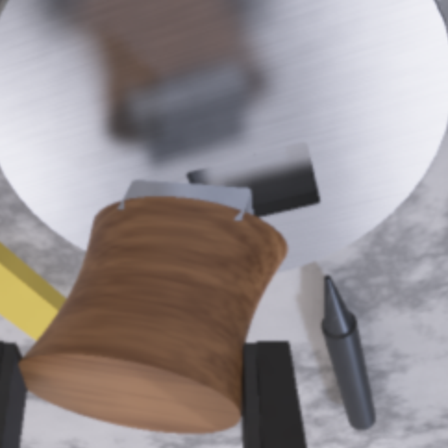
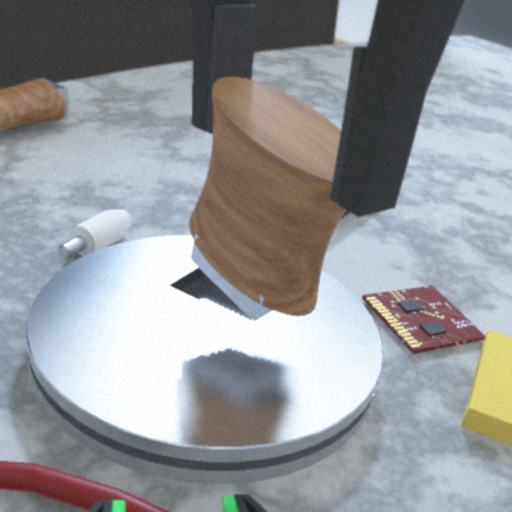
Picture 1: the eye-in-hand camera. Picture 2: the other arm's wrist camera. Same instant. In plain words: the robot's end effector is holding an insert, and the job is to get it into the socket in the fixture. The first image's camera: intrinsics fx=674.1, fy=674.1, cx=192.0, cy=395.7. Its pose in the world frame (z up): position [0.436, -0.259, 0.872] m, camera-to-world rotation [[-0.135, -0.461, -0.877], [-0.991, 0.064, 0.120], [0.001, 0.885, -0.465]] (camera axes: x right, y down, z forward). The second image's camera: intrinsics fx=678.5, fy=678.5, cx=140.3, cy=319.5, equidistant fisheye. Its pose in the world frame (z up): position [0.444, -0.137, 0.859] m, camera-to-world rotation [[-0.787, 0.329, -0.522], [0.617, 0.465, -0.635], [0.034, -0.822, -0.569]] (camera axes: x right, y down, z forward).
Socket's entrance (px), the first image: (254, 188)
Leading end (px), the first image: (196, 215)
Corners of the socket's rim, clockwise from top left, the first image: (184, 173), (306, 141), (321, 203), (210, 229)
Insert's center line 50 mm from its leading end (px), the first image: (126, 388)
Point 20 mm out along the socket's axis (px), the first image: (258, 252)
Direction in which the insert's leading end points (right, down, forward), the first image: [0.27, -0.80, 0.54]
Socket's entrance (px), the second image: (225, 290)
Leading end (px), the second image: (245, 277)
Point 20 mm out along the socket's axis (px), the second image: (232, 232)
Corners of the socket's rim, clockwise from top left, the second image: (167, 285), (207, 261), (283, 295), (247, 323)
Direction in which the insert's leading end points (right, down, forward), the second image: [-0.08, 0.62, 0.78]
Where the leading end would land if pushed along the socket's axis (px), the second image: (240, 318)
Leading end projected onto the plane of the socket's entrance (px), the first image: (196, 171)
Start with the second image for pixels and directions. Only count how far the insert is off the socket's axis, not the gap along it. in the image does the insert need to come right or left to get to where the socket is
left
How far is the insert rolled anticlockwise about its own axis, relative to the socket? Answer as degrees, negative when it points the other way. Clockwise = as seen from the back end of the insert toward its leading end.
-11
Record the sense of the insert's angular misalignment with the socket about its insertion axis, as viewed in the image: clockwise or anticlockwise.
clockwise
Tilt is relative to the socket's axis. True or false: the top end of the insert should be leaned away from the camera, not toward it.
True
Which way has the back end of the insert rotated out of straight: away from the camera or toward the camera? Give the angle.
Toward the camera, 16°
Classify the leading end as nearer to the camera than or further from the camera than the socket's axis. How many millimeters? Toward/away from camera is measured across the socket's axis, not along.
Nearer, 14.6 mm
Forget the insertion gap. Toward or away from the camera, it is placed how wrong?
Too much toward the camera
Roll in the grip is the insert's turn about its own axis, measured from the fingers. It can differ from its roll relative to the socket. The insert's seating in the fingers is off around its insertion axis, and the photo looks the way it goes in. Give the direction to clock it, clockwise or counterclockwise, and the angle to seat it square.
clockwise, 7°
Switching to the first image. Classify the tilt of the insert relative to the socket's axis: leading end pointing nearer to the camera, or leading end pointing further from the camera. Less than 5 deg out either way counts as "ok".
Further
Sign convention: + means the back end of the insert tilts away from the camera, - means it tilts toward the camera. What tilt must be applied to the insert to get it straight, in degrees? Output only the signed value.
+7
